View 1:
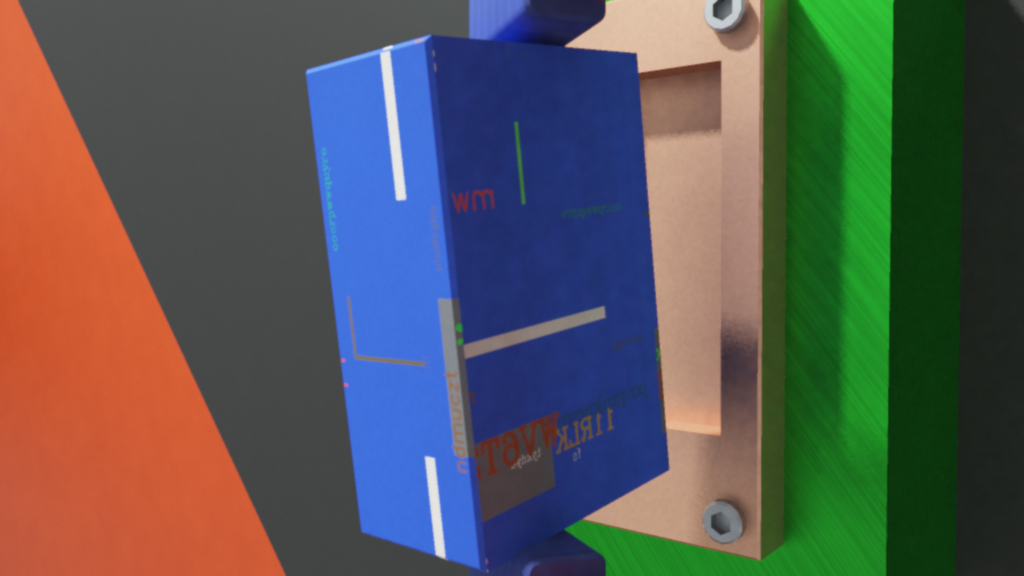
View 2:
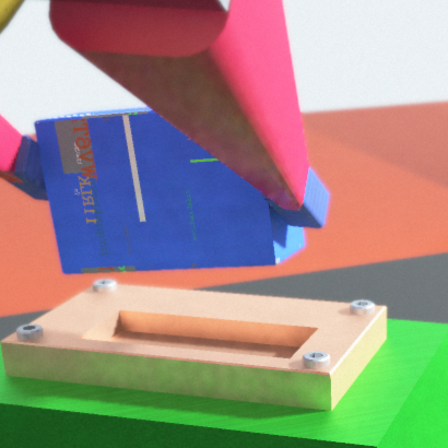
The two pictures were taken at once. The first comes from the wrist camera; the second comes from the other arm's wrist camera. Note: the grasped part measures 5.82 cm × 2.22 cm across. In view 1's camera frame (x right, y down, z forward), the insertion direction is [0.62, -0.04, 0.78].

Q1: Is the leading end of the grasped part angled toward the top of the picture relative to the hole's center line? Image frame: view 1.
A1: Yes

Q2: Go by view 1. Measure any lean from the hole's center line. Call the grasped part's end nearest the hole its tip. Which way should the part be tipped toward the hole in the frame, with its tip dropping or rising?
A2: dropping
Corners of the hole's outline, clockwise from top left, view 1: (597, 78), (721, 60), (720, 435), (598, 418)

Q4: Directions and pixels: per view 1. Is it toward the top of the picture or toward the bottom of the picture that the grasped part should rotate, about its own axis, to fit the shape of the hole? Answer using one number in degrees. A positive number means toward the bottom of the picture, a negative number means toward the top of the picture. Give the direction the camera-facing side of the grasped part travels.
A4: 1

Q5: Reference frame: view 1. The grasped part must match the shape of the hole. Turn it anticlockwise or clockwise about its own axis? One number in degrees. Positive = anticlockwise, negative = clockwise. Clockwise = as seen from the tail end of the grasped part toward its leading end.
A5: -1
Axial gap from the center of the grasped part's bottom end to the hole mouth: 0.020 m
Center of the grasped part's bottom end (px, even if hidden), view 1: (592, 267)
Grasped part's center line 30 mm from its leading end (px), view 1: (444, 299)
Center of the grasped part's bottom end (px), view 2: (185, 261)
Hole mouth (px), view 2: (199, 332)

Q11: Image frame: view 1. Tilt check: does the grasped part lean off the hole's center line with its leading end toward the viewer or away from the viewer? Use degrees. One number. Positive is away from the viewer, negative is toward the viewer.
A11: -4

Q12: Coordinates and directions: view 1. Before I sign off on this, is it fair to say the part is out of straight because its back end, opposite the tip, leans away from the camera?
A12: Yes
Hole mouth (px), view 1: (656, 250)

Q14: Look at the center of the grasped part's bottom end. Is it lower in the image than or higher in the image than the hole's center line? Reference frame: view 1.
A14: Lower
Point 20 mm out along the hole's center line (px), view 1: (589, 251)
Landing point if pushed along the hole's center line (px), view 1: (657, 264)

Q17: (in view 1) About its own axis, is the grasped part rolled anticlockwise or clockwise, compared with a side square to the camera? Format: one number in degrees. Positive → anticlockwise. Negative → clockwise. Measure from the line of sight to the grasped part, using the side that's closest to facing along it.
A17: -9
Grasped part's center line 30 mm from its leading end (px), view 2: (166, 143)
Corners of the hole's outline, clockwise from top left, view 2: (77, 338), (119, 309), (319, 327), (289, 358)
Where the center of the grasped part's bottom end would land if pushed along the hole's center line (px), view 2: (191, 332)
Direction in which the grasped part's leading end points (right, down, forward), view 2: [0.09, 0.95, 0.31]

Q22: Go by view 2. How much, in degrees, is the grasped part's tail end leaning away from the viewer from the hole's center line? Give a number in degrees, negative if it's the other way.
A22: 6

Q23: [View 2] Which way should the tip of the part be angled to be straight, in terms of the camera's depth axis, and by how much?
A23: Away from the camera, 6°
